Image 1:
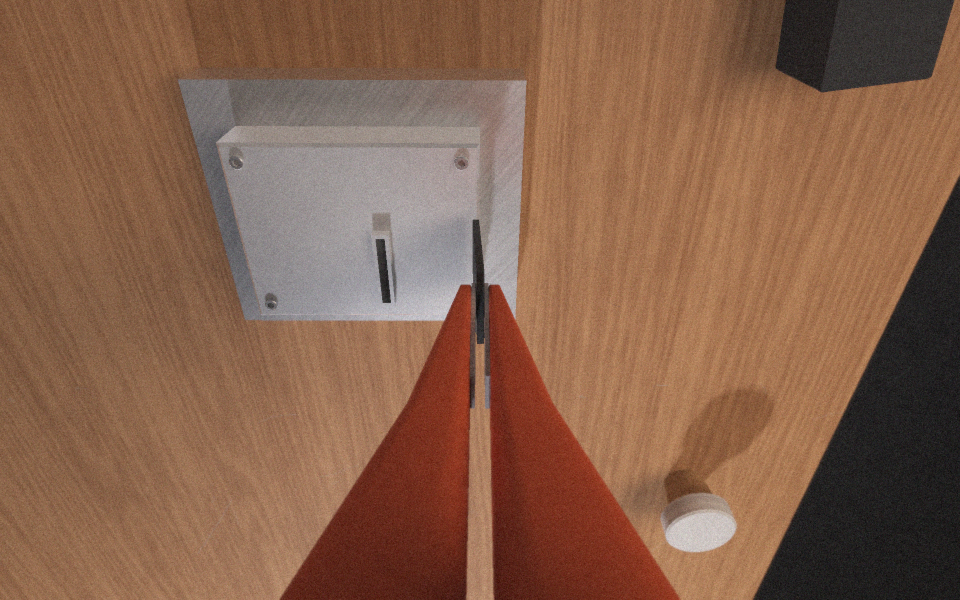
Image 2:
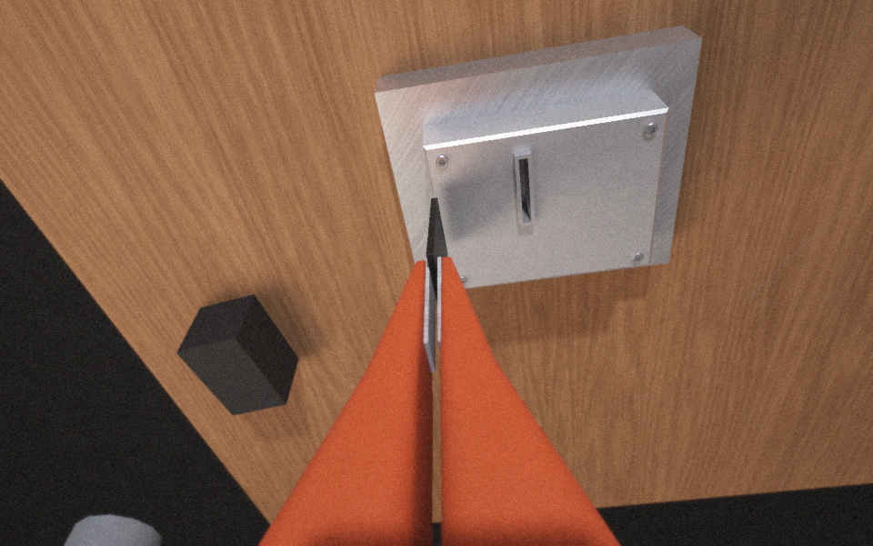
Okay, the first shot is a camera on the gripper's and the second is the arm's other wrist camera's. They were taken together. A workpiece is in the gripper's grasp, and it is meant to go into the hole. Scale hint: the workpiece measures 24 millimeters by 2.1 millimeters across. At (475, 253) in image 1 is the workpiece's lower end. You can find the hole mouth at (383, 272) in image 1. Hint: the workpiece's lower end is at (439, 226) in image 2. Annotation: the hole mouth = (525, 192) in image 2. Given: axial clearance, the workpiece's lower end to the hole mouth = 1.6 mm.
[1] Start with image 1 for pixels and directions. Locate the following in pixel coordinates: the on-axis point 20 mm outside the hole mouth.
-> (374, 306)
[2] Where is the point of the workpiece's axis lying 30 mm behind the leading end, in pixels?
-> (480, 305)
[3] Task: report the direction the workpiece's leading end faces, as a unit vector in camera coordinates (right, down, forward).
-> [-0.05, -0.56, 0.83]
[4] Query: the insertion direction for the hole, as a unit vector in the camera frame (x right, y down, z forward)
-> [0.00, -0.56, 0.83]
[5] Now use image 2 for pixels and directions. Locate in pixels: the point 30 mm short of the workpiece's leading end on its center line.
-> (436, 281)
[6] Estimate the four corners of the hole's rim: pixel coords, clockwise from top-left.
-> (518, 159), (527, 158), (531, 222), (523, 223)
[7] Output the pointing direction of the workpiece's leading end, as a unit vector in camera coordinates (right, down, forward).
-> [0.04, -0.63, 0.78]
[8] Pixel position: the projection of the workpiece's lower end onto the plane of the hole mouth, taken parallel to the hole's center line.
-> (439, 224)
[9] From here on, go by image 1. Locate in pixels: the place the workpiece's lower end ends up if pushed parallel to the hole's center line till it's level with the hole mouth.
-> (475, 250)
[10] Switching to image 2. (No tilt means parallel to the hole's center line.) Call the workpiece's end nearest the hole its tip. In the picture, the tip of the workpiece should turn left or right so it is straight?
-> left
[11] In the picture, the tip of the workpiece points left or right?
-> right
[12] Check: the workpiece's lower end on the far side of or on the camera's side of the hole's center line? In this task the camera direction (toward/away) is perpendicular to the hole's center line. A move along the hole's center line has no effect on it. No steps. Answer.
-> Far side
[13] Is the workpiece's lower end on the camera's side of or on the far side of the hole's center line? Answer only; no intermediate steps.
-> Far side
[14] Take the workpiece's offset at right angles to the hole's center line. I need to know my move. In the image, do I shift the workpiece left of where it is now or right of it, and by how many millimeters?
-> Right of it, 30.8 mm
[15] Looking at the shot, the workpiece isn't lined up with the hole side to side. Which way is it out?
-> Left
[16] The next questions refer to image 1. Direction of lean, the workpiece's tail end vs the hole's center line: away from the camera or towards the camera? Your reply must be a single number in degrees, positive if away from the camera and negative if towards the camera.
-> -1
